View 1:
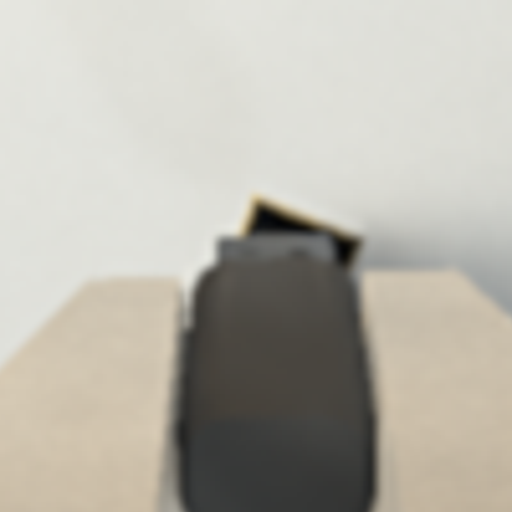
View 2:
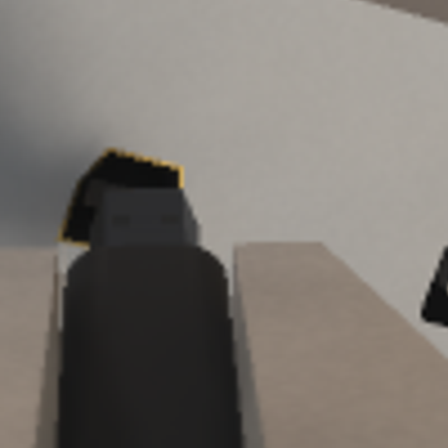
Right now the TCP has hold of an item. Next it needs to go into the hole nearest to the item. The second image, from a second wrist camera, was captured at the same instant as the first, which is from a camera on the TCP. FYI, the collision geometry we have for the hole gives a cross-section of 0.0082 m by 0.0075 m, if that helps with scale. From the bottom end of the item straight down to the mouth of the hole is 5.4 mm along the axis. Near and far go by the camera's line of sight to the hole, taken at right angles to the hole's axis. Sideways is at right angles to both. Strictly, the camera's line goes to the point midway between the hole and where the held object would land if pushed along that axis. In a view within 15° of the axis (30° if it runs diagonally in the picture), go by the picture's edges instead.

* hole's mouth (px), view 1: (290, 265)
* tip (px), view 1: (273, 283)
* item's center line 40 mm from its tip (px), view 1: (277, 452)
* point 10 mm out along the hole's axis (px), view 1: (261, 298)
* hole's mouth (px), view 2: (127, 205)
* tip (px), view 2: (144, 233)
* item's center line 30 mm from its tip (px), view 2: (149, 436)
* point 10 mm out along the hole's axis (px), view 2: (157, 260)
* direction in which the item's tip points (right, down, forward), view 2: [-0.03, -0.24, 0.97]
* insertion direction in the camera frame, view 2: [-0.25, -0.23, 0.94]
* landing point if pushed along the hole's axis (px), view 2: (128, 204)
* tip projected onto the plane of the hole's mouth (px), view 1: (289, 266)
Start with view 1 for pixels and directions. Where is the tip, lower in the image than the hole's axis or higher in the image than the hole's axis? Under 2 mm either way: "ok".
ok
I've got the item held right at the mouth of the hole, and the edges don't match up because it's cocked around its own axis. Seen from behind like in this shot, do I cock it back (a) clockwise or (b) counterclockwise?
a
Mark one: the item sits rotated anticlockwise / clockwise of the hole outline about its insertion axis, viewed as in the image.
anticlockwise
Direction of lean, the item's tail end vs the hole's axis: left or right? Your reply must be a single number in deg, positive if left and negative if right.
-12.4
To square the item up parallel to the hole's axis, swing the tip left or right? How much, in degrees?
right, 12.4°
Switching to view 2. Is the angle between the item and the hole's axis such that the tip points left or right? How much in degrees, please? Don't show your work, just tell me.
right, 11.1°
